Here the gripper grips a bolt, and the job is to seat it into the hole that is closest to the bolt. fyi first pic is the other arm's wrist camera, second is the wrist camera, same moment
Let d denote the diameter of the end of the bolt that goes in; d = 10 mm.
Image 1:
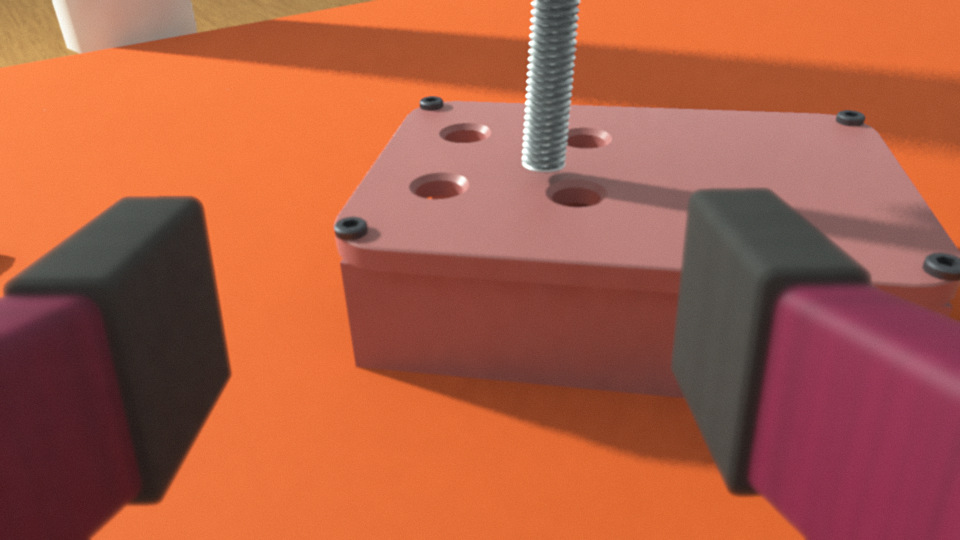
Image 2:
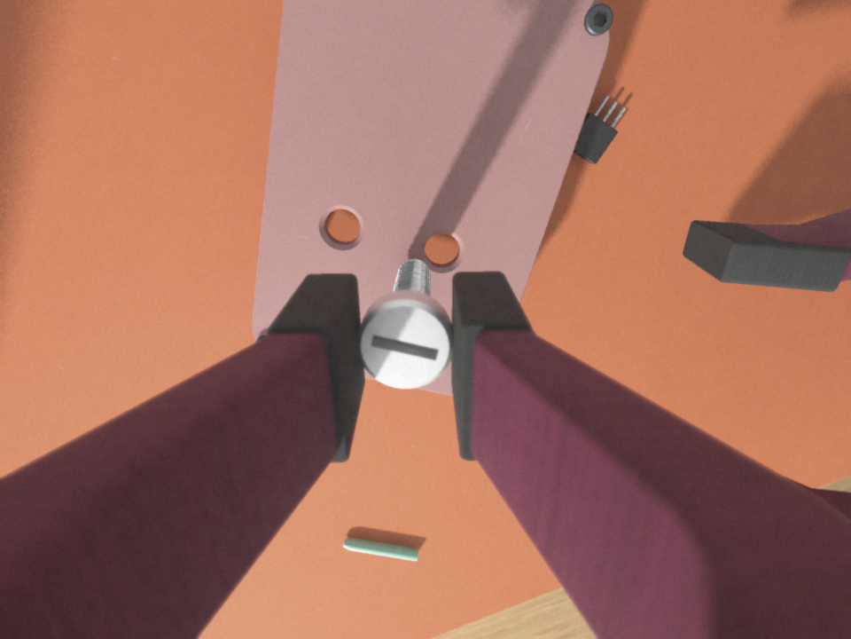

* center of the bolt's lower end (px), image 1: (543, 165)
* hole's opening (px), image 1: (576, 192)
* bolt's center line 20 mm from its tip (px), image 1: (550, 77)
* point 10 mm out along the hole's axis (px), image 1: (578, 150)
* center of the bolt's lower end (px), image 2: (414, 274)
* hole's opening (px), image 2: (442, 251)
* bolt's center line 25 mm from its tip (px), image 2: (410, 300)
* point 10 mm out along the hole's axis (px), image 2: (443, 261)
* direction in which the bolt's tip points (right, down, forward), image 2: [0.01, -0.35, 0.94]
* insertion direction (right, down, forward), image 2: [-0.01, -0.41, 0.91]
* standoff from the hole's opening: 3.1 mm
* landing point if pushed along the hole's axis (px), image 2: (414, 271)
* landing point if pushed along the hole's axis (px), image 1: (543, 177)
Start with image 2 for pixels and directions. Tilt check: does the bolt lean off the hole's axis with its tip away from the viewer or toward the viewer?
away
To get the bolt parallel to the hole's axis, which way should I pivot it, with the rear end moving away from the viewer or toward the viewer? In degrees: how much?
away, 3°
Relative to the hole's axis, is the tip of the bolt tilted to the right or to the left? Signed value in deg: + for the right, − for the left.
+1
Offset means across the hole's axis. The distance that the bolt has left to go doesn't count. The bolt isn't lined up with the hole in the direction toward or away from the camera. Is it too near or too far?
Too far
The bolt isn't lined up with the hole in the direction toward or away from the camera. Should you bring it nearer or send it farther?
Nearer
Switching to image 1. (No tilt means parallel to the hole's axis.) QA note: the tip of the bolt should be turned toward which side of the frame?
Right
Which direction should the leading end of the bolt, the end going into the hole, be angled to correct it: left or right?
right
